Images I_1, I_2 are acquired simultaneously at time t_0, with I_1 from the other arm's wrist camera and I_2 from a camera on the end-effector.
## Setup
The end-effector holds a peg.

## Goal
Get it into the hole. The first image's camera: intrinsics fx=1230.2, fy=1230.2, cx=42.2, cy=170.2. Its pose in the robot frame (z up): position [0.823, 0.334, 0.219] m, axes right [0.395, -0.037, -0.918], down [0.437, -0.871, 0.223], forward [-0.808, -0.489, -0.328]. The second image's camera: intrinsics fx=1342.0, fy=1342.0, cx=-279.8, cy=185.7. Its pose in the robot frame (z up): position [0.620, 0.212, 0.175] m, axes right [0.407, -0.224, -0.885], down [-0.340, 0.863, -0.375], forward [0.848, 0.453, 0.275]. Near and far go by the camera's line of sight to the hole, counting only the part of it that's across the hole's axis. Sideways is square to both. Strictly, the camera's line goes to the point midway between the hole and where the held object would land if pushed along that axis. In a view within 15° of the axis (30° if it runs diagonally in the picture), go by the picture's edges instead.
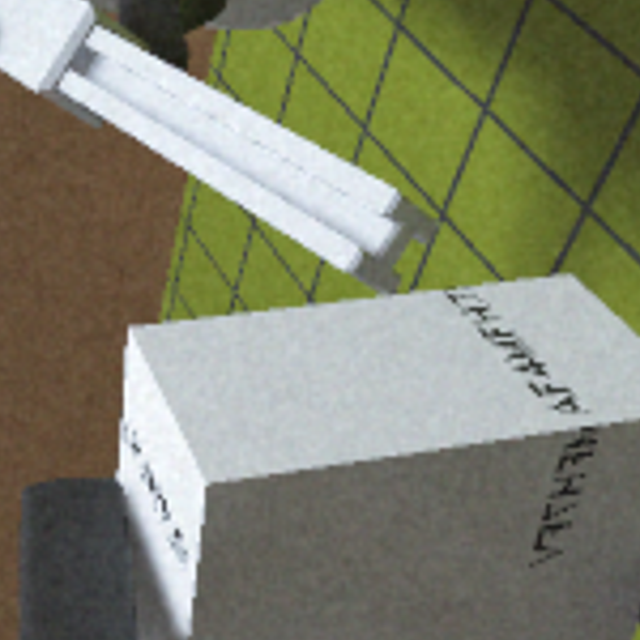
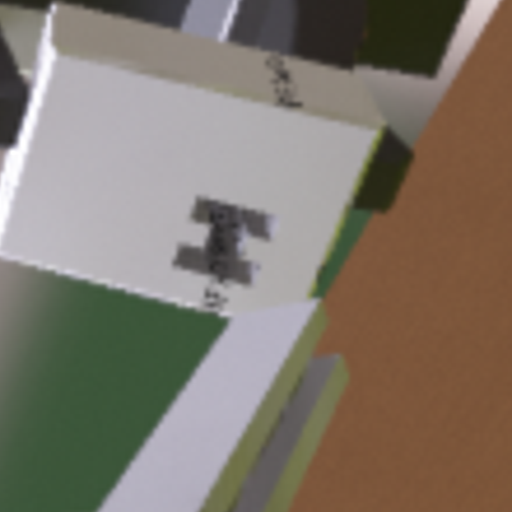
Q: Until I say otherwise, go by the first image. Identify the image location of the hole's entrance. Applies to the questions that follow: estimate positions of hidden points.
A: [415, 381]

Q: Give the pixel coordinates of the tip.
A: [396, 248]

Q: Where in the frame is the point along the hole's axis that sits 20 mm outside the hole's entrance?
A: [309, 247]

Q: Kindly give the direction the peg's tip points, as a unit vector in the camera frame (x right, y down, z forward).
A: [0.54, 0.40, -0.74]

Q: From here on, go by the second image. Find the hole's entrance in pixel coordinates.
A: [225, 242]

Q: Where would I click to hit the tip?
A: [292, 343]

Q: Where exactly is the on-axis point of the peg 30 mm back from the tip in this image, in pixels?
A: [213, 481]

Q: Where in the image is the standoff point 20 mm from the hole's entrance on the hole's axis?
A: [243, 333]

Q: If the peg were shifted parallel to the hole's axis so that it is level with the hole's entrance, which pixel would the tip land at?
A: [274, 272]

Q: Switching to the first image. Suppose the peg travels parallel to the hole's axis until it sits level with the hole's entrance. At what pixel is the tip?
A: [489, 351]

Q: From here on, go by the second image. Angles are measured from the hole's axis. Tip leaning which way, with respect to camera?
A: Away from the camera.

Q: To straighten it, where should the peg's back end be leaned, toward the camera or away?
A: It should be leaned away from the camera.

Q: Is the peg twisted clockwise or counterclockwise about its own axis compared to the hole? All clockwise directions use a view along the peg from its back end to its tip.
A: counterclockwise

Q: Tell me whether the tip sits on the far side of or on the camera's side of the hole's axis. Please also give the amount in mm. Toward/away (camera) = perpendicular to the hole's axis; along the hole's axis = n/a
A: far side, 4.7 mm

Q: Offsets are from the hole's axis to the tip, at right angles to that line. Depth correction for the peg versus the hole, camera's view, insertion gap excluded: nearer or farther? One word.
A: nearer

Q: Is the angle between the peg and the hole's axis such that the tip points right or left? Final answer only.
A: right

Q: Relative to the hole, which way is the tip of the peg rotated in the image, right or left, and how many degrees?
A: Right, 17 degrees

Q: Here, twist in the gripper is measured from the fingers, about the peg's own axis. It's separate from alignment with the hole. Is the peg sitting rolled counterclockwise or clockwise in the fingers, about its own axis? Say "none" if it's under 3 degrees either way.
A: counterclockwise
